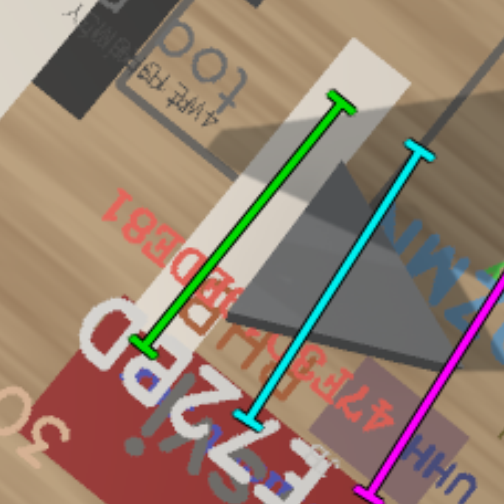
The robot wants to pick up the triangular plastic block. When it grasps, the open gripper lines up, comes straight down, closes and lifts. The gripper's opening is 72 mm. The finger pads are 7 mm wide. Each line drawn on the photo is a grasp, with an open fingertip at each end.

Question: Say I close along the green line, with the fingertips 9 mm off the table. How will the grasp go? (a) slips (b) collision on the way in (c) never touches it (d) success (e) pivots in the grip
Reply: c
